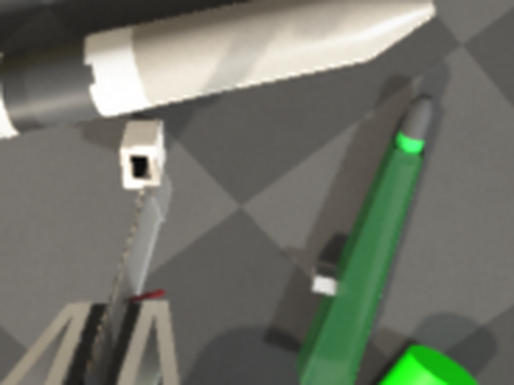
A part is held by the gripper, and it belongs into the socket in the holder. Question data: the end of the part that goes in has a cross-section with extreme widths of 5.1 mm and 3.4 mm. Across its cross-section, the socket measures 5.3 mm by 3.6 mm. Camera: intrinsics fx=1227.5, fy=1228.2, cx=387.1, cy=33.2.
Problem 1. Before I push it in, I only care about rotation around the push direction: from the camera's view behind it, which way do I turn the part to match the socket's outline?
Clockwise
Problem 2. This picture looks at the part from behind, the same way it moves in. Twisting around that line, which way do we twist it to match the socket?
Clockwise.
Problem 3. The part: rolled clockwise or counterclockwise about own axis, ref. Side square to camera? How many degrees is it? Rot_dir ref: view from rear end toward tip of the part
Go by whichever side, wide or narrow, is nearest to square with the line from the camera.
34.1 degrees counterclockwise
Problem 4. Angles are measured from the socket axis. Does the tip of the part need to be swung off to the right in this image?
No.
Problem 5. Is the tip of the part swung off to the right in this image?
Yes.
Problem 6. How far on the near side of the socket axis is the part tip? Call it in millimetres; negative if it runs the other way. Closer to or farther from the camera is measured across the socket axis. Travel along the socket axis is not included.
-1
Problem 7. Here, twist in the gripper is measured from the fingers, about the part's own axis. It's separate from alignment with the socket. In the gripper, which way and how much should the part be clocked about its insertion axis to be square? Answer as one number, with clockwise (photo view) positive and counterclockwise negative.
14.7°
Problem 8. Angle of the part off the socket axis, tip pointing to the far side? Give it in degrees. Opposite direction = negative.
-0.9
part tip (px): (159, 178)
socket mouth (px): (140, 167)
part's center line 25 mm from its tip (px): (137, 253)
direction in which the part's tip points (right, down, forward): [-0.03, -0.38, 0.92]
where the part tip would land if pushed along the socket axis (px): (160, 174)
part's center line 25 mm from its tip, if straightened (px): (146, 252)
